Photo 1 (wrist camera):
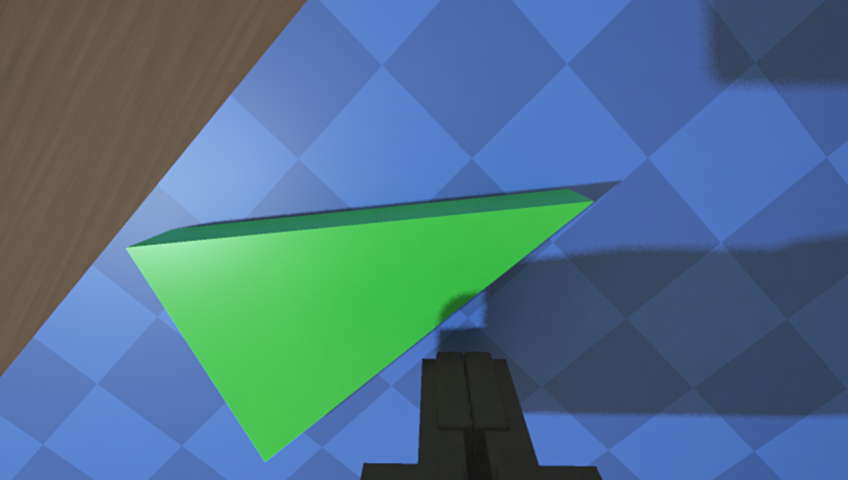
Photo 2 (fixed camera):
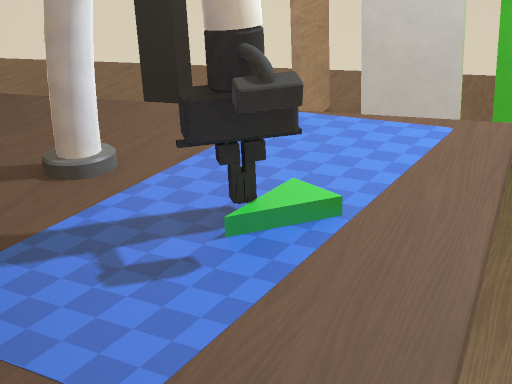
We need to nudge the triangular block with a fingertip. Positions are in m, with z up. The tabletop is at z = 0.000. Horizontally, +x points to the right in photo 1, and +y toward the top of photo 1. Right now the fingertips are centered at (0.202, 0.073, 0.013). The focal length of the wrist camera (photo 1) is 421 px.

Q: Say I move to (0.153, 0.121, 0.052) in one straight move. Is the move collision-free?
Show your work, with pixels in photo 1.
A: Path of the gripper's tip: (462, 380) to (223, 279)
Height above the table: 0.013 m to 0.052 m
After 0.009 m, a finger hits the triangular block at (401, 353).
Answer: No.
